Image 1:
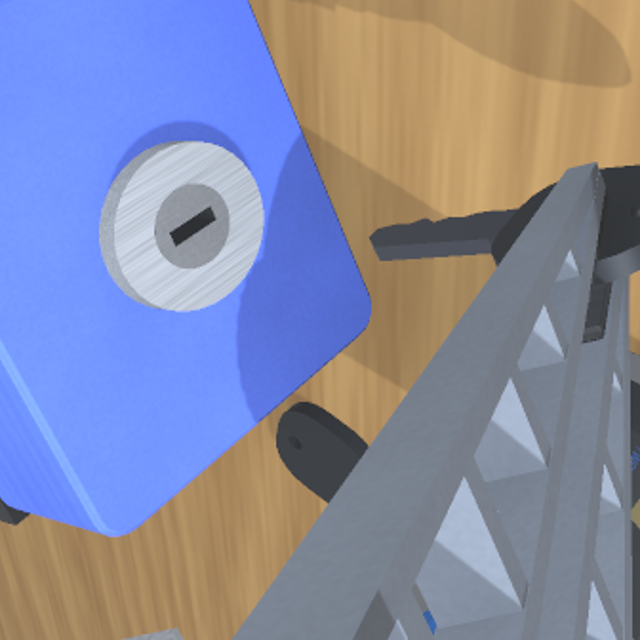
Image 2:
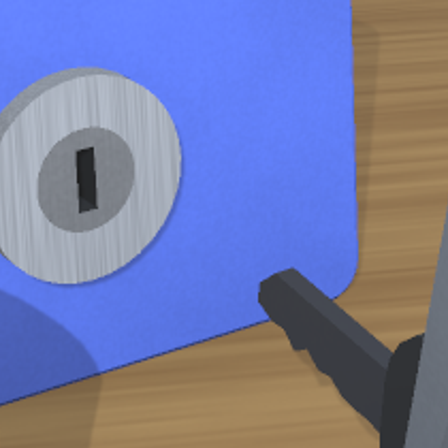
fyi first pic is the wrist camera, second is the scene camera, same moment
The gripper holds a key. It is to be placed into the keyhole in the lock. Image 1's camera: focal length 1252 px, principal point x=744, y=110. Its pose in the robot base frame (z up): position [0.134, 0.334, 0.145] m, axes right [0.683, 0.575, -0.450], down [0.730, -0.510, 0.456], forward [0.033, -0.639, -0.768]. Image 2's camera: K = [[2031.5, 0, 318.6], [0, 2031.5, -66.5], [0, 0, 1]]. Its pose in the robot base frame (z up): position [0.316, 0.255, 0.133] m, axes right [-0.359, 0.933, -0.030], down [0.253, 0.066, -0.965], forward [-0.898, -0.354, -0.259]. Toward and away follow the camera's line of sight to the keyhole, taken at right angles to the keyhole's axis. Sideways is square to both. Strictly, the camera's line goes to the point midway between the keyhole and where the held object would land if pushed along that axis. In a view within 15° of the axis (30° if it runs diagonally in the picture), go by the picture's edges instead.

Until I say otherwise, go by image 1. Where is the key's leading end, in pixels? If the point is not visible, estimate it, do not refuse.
x=376, y=239

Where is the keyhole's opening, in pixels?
x=193, y=226

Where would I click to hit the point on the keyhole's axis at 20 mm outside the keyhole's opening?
x=271, y=232

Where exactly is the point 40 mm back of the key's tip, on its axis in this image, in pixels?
x=606, y=222

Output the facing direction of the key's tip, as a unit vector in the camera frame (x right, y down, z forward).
[-0.92, 0.10, 0.37]

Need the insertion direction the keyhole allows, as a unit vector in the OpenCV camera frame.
[-0.87, -0.01, 0.50]

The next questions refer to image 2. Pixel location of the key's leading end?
x=267, y=289

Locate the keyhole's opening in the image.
x=86, y=179

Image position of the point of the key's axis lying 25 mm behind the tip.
x=397, y=403

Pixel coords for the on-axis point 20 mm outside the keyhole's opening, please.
x=159, y=227

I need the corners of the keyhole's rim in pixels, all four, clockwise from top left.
x=75, y=151, x=93, y=146, x=97, y=208, x=79, y=213

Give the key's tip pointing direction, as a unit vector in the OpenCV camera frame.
[-0.57, -0.36, 0.73]

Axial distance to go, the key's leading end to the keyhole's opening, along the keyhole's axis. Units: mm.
45 mm

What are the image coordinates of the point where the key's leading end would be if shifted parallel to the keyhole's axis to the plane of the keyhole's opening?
x=90, y=175

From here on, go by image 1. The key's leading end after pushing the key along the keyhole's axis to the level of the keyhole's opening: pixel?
x=189, y=224

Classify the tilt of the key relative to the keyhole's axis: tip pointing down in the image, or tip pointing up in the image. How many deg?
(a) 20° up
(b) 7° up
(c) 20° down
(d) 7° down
d

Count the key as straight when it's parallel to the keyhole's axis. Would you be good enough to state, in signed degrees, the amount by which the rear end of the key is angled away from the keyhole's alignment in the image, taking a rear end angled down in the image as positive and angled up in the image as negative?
-7°

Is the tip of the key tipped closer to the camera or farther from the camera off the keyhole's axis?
Closer

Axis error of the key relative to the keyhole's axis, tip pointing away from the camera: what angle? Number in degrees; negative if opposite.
-7
